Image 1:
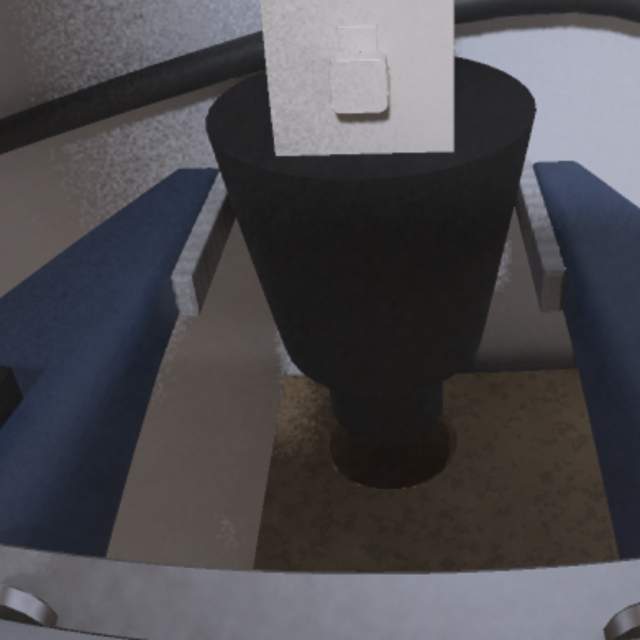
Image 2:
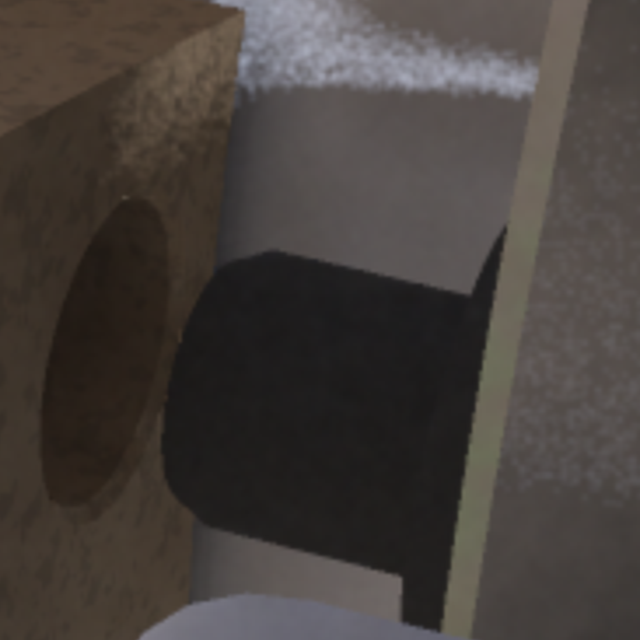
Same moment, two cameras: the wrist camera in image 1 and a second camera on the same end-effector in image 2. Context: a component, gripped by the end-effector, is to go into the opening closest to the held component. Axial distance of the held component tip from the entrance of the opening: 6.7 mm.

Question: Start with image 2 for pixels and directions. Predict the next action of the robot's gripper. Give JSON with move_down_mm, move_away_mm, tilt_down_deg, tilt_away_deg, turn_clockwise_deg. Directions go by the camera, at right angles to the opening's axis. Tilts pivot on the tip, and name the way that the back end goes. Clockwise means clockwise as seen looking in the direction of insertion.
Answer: {"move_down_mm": 0.0, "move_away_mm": 0.1, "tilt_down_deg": 0, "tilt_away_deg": 0, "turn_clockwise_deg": 0}
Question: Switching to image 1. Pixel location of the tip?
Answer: (388, 412)
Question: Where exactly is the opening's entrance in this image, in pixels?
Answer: (390, 439)
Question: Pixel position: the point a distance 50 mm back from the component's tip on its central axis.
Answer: (371, 125)
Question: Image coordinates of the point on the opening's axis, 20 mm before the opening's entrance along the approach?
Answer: (385, 349)
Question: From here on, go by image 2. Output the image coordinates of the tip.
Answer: (210, 380)
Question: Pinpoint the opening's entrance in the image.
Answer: (117, 356)
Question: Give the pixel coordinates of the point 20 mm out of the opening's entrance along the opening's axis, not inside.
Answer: (404, 429)
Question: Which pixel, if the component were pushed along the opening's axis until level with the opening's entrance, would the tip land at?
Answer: (117, 357)
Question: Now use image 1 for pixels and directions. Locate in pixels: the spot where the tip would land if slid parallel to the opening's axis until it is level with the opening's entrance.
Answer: (390, 440)
